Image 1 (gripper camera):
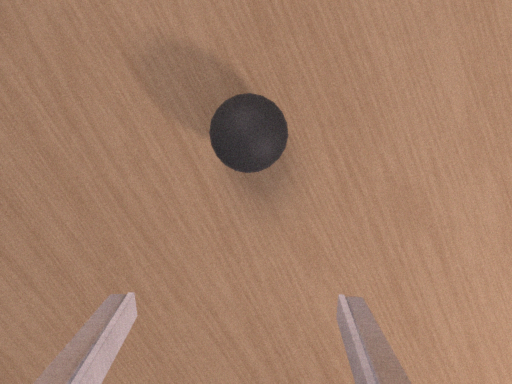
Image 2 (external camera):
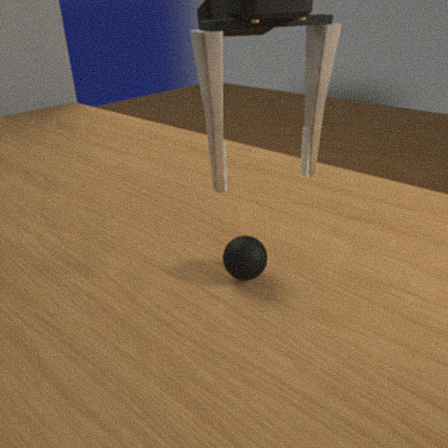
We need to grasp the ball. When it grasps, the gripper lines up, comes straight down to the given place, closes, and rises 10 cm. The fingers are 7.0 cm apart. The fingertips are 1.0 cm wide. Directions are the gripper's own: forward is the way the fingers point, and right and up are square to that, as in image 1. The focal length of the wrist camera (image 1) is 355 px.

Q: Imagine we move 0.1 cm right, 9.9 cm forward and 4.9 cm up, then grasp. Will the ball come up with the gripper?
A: Yes
